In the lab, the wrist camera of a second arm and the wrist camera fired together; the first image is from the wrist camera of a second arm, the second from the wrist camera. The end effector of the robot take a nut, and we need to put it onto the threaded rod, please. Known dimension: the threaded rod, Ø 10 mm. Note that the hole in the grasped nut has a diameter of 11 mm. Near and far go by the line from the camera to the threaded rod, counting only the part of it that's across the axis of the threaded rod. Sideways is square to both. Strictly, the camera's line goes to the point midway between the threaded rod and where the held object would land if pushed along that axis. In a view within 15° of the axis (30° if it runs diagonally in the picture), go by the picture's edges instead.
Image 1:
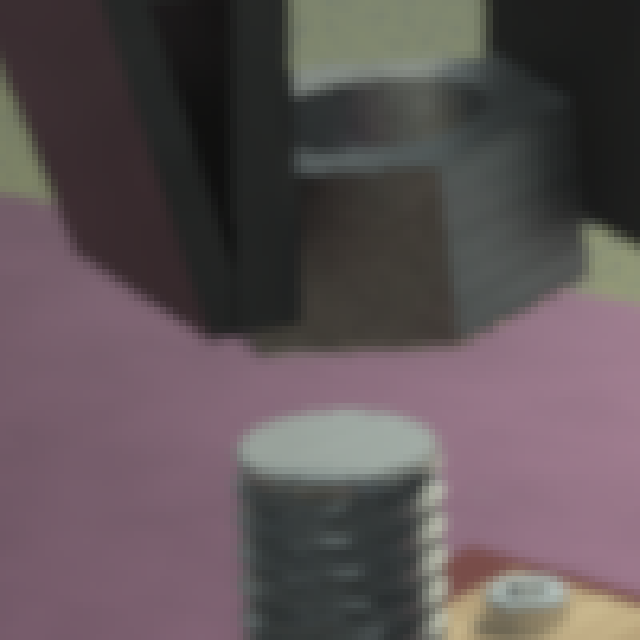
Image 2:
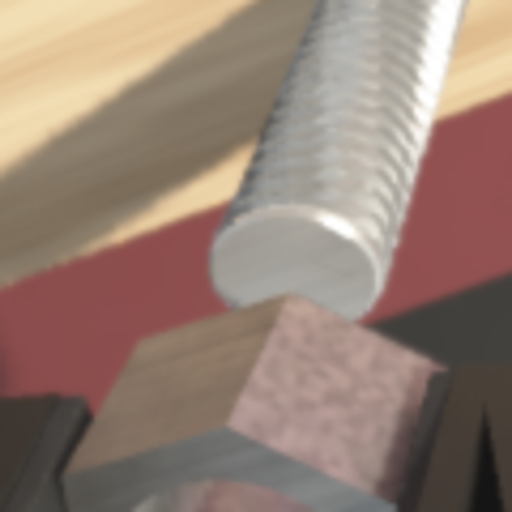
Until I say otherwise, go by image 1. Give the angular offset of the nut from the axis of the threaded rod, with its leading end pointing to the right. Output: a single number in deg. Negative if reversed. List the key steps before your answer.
Leading end at (392, 290)
10 mm back along its center line: (365, 81)
If it were straight, that would be at (383, 77)
The difference has a component of 17.7 px to the left
At about 22.13 px/mm, that's 17.7 / 22.13 = 0.8 mm
Its back end leans asin(0.8 / 10) = 5° that way, so its leading end points to the right
Final answer: +5

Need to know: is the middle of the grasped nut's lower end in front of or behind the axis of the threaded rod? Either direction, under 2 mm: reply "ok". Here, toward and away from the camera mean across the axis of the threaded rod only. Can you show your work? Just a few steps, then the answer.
Image 1: leading end at (392, 290), threaded rod at (336, 444)
Image 2: leading end at (303, 412), threaded rod at (294, 276)
Let g be the gap along the axis, d the offset away from image 1's camera, and s the offset to the right in image 1
s ≈ 2.9 mm
In image 1 it looks 6.8 mm out along the axis: 0.94 g + 0.34 d = 6.8
In image 2 it looks 6.4 mm out along the axis: 0.73 g - 0.68 d + 0.01 s = 6.4
Solving: g = 7.7 mm, d = -1.2 mm
Final answer: ok
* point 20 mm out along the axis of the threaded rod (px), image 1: (318, 24)
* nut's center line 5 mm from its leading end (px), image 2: (267, 494)
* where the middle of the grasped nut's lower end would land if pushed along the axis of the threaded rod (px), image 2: (338, 303)
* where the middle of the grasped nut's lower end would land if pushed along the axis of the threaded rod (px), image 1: (398, 450)

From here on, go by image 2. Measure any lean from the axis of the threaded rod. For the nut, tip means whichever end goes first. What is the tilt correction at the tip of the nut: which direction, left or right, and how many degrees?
Left, 5°

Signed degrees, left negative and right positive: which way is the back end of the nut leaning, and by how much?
-5°
